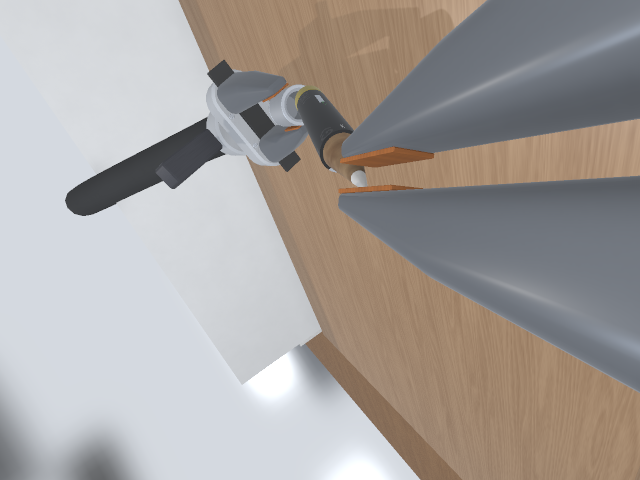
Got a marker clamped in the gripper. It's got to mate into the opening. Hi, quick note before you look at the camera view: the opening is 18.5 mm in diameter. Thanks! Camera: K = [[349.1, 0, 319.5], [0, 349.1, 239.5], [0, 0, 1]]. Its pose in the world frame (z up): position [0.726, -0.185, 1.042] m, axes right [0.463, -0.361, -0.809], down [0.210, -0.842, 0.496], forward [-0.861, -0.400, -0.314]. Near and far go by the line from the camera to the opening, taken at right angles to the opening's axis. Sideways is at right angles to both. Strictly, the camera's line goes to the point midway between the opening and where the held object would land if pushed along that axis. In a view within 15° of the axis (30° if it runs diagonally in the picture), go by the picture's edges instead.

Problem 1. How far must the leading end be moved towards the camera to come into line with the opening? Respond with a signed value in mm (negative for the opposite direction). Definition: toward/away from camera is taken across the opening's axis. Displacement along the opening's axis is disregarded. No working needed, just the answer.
-4
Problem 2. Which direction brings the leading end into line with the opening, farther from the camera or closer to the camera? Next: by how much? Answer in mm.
4 mm farther
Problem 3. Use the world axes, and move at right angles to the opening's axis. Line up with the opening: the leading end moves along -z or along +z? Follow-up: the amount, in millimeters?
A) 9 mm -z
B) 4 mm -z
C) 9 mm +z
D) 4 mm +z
B
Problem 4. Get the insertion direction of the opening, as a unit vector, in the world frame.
[-0.99, 0.00, -0.12]
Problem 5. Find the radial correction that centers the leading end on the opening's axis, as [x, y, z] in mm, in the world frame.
[0.5, -1.6, -3.6]
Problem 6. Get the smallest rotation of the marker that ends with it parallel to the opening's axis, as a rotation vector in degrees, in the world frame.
[-2, 16, 12]
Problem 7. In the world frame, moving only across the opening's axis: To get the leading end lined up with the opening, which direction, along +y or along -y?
-y
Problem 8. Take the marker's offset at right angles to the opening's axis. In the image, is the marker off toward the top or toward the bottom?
Top
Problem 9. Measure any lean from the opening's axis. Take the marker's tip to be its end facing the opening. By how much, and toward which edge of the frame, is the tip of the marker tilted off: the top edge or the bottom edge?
14° toward the top edge
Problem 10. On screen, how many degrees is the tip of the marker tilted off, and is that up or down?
14°, up
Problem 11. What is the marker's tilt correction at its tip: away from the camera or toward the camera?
The tip needs 14° toward the camera.
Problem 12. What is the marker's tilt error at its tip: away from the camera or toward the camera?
The tip is off by 14° away from the camera.
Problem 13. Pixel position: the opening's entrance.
(300, 105)
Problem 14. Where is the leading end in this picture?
(309, 101)
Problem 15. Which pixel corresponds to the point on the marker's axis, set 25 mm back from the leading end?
(316, 111)
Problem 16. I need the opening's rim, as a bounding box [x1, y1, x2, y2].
[287, 90, 312, 119]
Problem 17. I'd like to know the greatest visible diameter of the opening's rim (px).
29
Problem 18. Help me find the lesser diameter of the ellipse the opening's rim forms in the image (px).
25
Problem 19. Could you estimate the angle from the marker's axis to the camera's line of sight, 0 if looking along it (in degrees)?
15
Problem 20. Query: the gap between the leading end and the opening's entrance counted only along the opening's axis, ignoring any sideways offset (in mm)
31
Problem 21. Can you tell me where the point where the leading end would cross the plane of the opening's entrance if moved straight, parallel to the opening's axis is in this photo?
(294, 104)
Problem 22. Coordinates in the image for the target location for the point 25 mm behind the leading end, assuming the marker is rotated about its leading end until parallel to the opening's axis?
(324, 97)
